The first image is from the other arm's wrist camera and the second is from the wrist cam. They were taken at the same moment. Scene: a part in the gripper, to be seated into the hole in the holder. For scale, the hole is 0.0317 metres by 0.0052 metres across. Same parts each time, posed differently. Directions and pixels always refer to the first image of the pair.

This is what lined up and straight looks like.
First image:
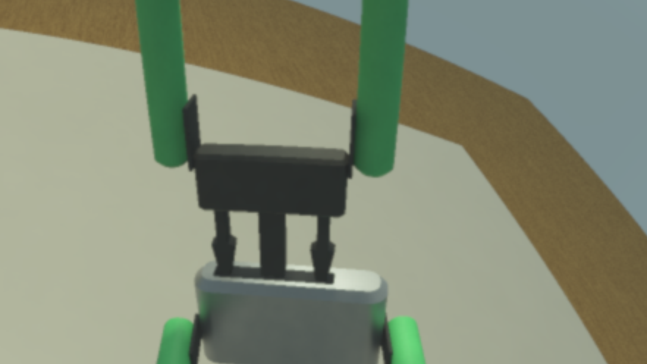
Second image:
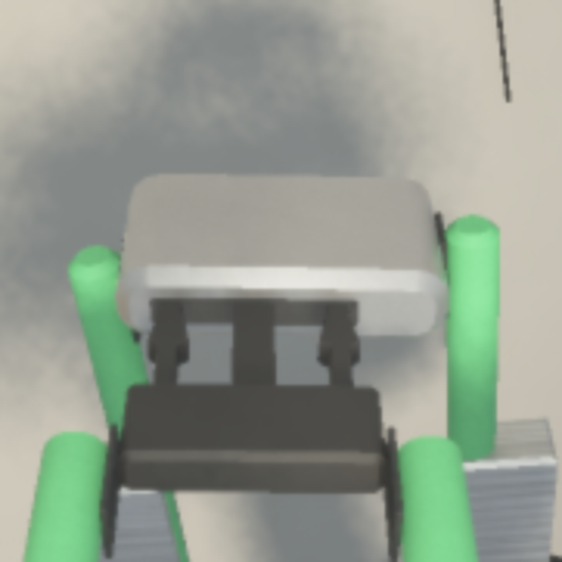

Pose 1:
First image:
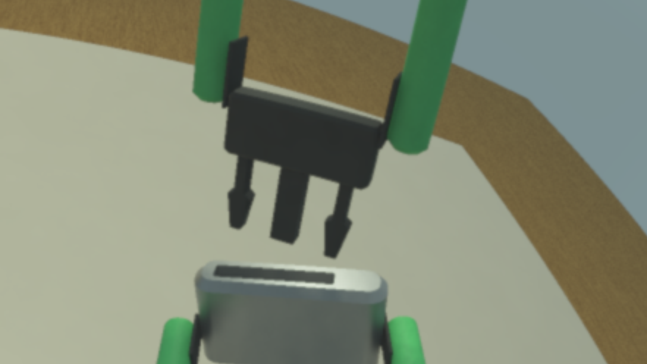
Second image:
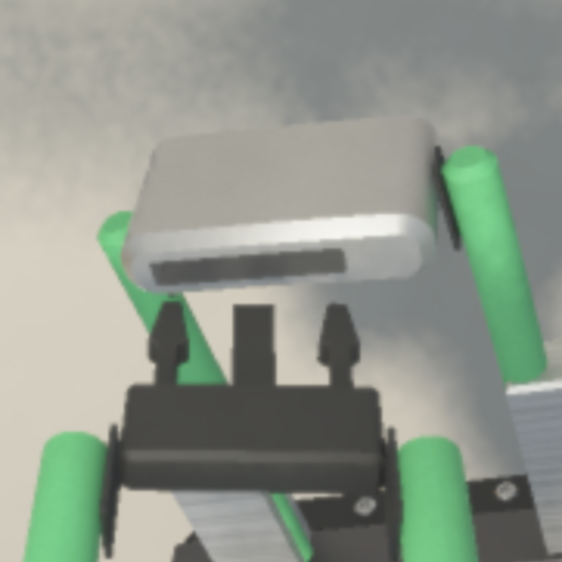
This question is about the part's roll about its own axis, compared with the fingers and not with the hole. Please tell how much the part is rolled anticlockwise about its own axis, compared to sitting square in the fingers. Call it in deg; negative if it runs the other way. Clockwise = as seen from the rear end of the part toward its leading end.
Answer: 0.0
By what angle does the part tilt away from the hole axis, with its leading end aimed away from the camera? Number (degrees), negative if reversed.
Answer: -3.5
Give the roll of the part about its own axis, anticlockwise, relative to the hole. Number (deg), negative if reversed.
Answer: -12.4
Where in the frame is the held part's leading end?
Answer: [284, 238]
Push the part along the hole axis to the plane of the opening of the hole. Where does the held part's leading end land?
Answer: [284, 274]
